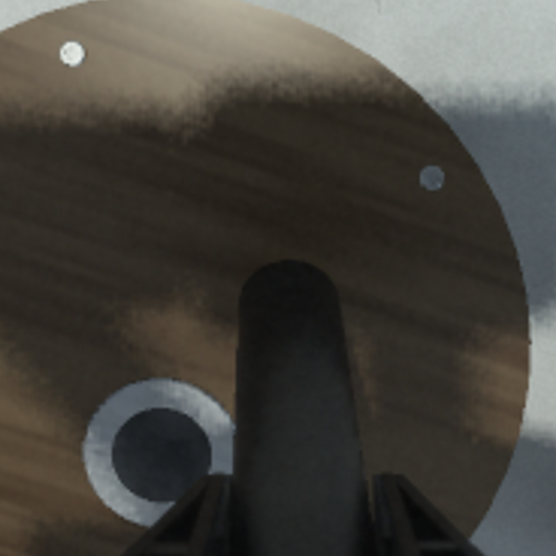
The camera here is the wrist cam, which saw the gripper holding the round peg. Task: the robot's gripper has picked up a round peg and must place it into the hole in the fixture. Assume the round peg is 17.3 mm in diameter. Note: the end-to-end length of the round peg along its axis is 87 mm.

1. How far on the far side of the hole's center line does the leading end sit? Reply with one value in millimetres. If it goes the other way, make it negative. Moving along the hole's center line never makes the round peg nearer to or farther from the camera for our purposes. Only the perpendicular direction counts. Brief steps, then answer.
Leading end at (289, 306), hole at (161, 455)
Gap along the axis ≈ 6.1 mm
Pushed straight in, it lands at (289, 298)
Its miss has a component of 178.4 px nearer to the camera
Scale that way ≈ 5.44 px/mm
Offset = 178.4 / 5.44 = 32.8 mm
=> -32.8
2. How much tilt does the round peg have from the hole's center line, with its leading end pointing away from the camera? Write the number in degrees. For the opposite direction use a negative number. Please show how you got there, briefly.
Leading end at (289, 306)
50 mm back along its center line: (298, 471)
If it were straight, that would be at (287, 397)
The difference has a component of 74.1 px further from the camera
At about 7.37 px/mm, that's 74.1 / 7.37 = 10.1 mm
Its rear end leans asin(10.1 / 50) = 12° that way, so its leading end points nearer to the camera
=> -12
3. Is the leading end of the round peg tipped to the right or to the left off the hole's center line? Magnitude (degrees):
left, 4°
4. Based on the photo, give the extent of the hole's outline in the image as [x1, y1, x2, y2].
[111, 407, 211, 502]
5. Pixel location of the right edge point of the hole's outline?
(211, 465)
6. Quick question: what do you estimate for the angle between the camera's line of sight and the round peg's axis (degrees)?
26°
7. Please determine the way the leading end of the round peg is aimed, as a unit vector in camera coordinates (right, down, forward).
[-0.03, -0.42, 0.91]
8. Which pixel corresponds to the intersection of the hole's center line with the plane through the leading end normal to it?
(157, 468)
